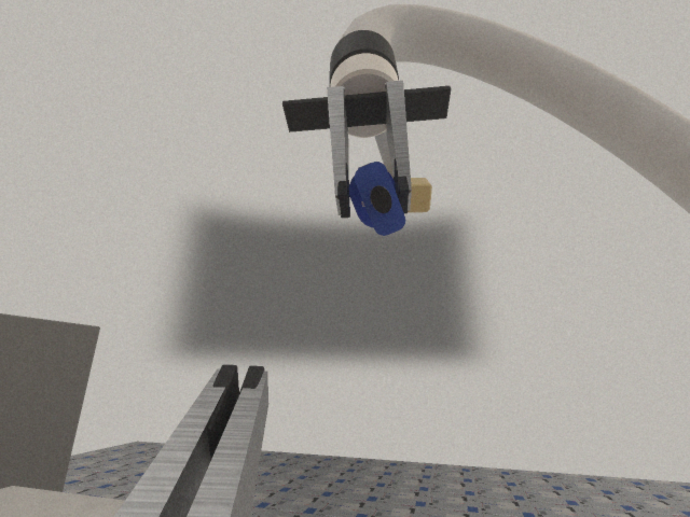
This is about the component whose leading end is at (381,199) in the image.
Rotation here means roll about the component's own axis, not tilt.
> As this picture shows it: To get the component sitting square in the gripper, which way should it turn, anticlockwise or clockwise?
clockwise
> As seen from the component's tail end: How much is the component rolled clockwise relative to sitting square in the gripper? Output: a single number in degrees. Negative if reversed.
+18.4
